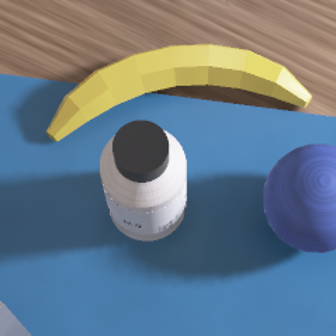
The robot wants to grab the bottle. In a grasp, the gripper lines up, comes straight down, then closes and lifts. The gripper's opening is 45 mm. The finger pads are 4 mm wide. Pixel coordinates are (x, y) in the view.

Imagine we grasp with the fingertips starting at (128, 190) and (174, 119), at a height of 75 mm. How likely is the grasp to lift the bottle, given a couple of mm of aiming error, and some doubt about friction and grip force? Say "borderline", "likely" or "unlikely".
borderline
